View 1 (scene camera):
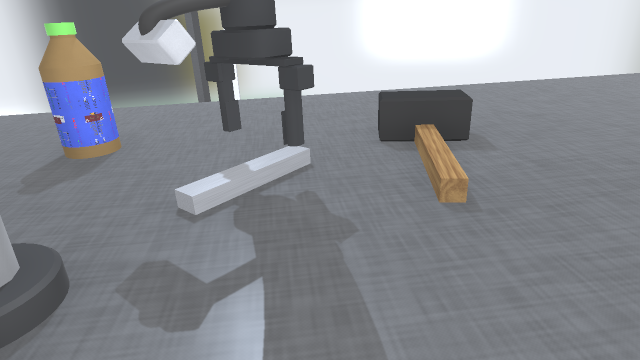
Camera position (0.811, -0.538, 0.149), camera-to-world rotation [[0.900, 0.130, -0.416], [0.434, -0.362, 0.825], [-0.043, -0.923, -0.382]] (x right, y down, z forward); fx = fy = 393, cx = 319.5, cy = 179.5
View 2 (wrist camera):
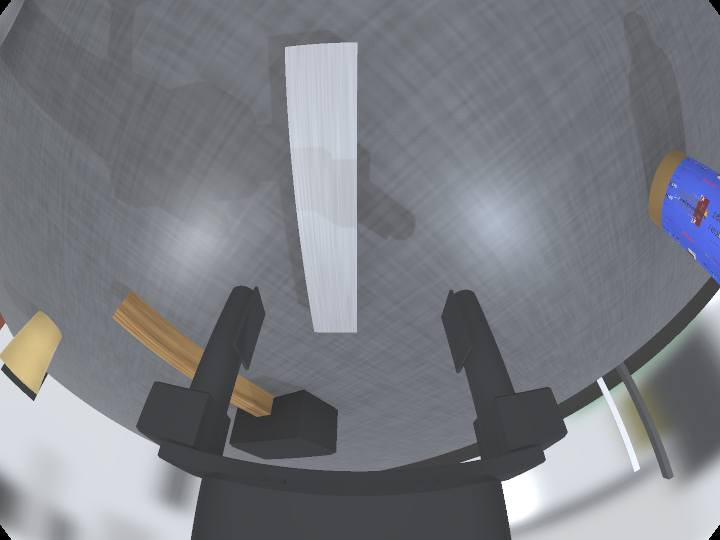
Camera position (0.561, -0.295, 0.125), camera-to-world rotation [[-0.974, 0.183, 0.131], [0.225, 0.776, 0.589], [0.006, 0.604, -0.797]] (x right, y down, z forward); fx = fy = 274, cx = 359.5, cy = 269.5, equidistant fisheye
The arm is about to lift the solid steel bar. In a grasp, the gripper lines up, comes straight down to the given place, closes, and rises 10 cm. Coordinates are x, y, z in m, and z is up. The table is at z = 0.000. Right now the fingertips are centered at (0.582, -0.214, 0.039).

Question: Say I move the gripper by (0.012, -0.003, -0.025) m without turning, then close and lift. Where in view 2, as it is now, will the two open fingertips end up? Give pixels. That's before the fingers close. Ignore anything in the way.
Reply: (252, 267) and (410, 270)

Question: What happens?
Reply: It's held firmly, and lifts cleanly.

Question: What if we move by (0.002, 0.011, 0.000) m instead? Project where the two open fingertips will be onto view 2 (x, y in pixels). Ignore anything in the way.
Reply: (268, 317) and (441, 320)

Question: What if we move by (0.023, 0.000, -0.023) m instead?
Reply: (237, 277) and (391, 280)
